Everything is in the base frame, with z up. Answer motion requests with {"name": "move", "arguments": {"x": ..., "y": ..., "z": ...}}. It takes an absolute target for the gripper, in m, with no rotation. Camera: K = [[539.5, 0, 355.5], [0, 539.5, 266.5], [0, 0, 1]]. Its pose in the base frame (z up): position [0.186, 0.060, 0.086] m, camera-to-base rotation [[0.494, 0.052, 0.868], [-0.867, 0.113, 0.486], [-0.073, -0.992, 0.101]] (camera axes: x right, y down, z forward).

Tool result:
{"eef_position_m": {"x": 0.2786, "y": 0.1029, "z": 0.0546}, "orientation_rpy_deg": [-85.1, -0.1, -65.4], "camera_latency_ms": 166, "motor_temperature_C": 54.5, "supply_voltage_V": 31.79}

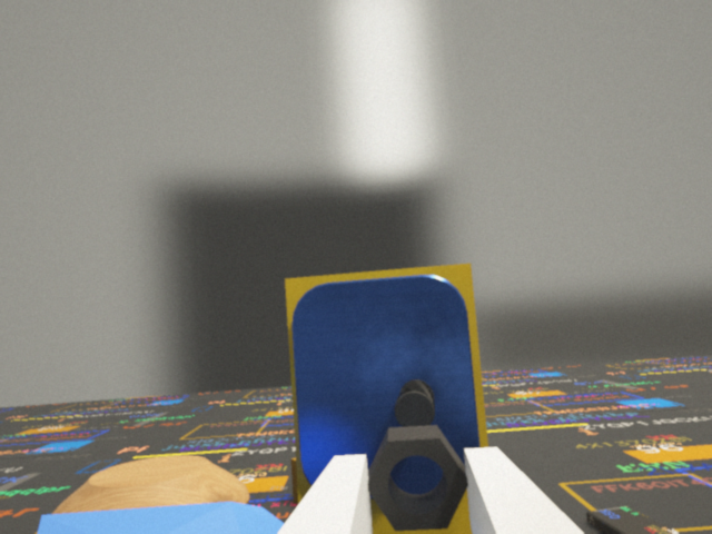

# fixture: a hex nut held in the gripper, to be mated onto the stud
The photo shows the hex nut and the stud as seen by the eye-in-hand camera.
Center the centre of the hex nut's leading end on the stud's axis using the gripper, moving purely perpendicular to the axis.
{"name": "move", "arguments": {"x": 0.2784, "y": 0.1033, "z": 0.0609}}
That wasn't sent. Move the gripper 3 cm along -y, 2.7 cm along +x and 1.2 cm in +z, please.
{"name": "move", "arguments": {"x": 0.3056, "y": 0.0729, "z": 0.0666}}
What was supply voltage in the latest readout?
31.79 V
